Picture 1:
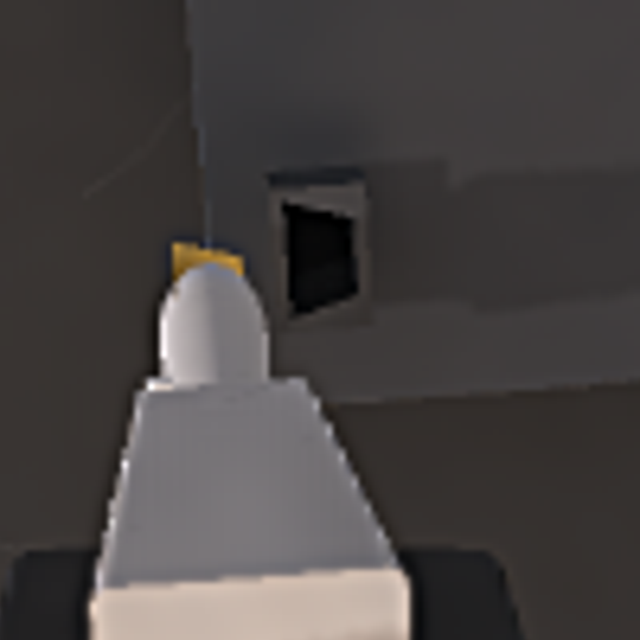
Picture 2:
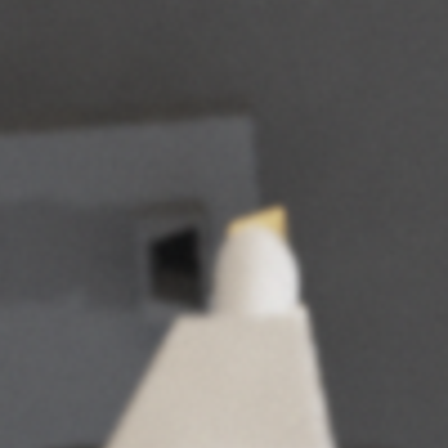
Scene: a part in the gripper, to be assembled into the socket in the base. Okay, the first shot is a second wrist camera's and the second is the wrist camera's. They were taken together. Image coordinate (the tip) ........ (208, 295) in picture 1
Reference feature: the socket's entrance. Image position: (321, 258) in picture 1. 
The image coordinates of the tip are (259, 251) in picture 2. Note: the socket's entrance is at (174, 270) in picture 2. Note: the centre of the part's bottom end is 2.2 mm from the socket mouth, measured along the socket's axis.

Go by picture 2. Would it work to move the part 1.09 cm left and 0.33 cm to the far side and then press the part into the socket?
No. Swing the part's tail end 3.1° right, pivoting on its tip. Then make that move, and push it straight in.
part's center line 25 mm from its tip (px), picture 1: (217, 377)
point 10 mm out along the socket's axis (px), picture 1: (325, 286)
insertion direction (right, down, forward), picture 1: [0.00, -0.25, 0.97]
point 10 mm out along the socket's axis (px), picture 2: (172, 293)
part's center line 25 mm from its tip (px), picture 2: (252, 312)
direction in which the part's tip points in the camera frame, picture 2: [0.05, -0.25, 0.97]
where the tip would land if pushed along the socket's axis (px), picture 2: (259, 247)
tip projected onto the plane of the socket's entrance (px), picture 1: (209, 289)
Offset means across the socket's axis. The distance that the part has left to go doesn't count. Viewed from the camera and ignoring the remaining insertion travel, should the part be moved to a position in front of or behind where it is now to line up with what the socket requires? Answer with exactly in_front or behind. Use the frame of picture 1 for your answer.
in_front
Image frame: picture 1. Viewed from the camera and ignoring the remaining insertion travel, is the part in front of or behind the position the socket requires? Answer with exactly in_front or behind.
behind
